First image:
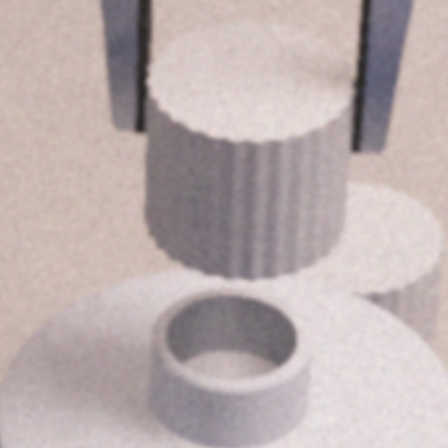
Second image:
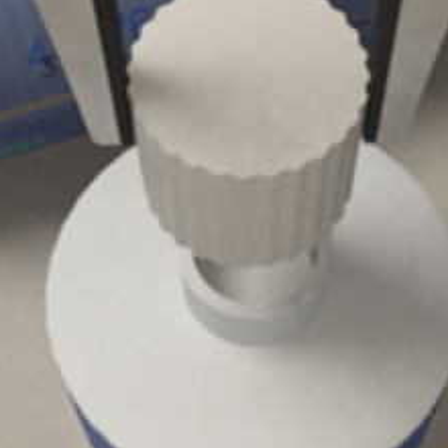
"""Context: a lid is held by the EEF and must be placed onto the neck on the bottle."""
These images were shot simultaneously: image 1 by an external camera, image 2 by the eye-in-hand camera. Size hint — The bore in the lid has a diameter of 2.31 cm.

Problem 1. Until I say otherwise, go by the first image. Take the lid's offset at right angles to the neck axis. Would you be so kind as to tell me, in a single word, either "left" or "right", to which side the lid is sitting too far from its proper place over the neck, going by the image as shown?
right
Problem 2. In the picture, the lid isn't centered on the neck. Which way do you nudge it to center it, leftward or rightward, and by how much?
Leftward, 1.0 mm
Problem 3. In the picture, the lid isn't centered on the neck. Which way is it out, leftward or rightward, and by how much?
Rightward, 1.0 mm
